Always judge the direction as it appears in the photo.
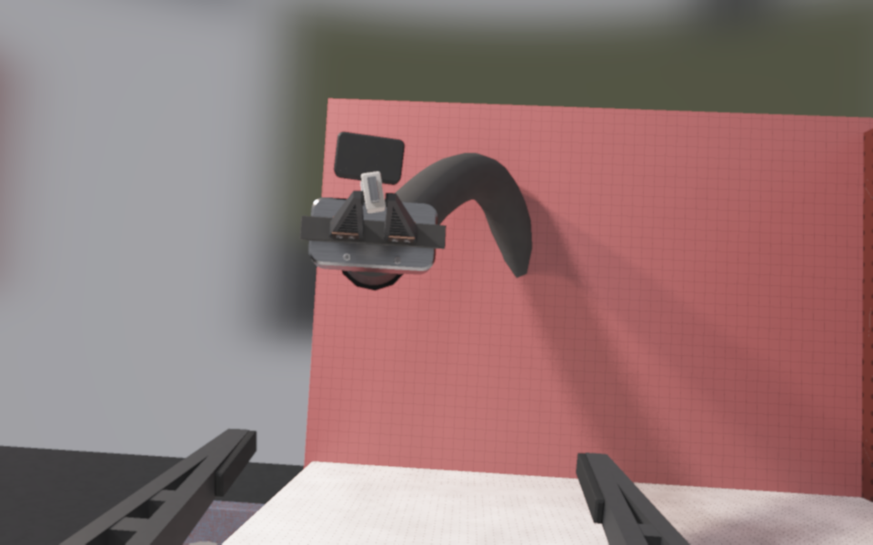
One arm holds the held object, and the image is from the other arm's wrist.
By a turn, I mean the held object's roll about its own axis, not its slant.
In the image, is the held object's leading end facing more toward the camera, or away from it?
Toward

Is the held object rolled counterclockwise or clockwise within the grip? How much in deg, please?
Counterclockwise, 12°
